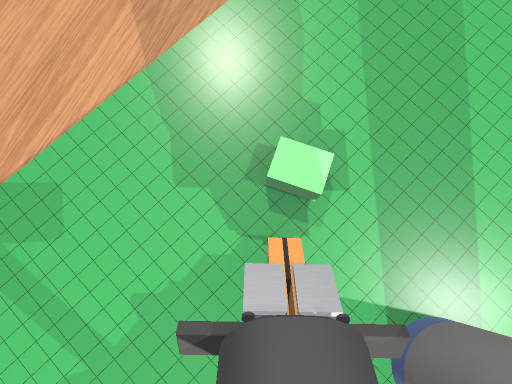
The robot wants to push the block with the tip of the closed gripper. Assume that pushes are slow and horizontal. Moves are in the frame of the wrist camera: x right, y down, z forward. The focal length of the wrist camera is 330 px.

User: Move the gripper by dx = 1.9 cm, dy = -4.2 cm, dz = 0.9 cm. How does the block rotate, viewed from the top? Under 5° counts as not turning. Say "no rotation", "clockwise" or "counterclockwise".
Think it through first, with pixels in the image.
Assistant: The push goes from [283, 250] to [317, 171].
In the image, it goes mostly up.
The center of mass is at [298, 169].
The push's line passes right of the center of mass.
Pushing up, right of the center of mass, turns it counterclockwise.
Answer: counterclockwise

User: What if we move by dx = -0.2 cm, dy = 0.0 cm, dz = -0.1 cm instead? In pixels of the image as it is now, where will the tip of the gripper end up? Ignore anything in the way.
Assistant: [279, 251]

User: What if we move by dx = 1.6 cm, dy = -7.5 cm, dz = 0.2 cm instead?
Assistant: [312, 107]
